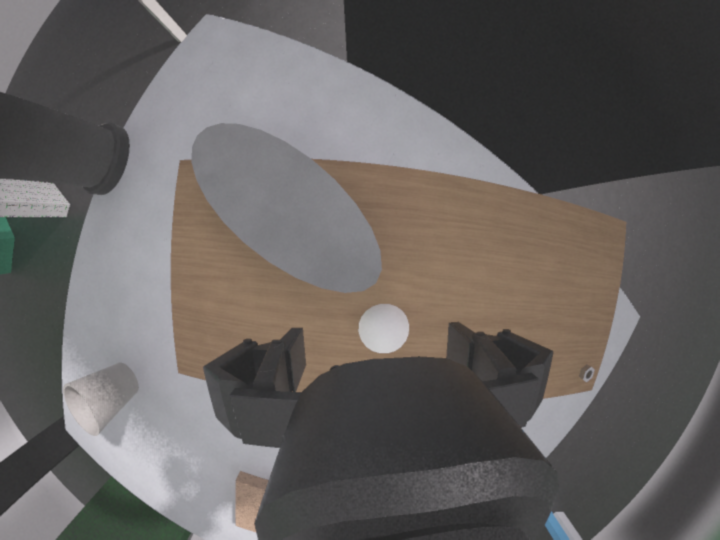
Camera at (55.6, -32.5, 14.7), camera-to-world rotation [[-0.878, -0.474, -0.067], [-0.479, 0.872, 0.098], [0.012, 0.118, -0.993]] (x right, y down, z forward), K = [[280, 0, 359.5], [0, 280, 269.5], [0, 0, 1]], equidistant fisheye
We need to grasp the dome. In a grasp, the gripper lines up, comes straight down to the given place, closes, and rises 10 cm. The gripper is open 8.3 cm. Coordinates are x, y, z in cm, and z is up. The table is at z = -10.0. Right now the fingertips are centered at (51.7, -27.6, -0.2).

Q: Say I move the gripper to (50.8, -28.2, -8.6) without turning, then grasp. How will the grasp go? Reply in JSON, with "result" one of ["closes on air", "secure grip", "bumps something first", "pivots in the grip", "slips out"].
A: {"result": "slips out"}
